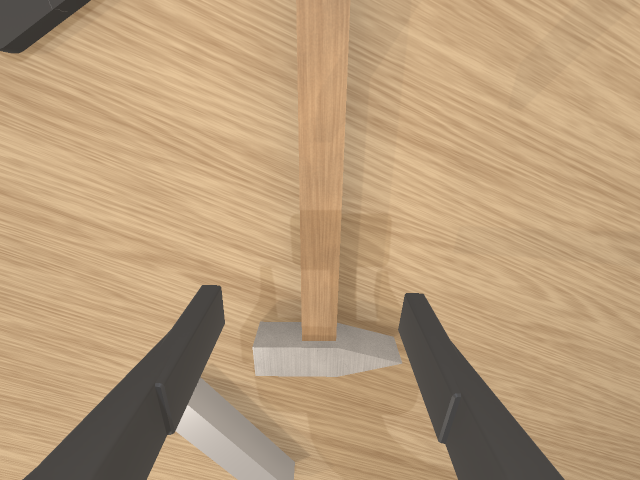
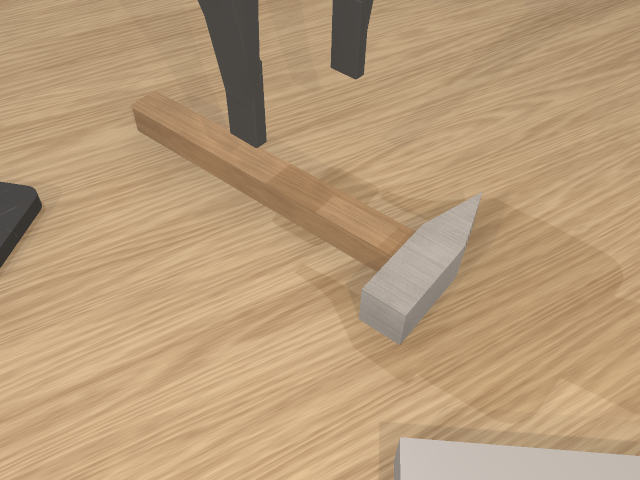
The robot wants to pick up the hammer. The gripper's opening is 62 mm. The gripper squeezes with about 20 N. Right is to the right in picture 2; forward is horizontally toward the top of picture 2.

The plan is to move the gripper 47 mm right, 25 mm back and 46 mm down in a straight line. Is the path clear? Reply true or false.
true
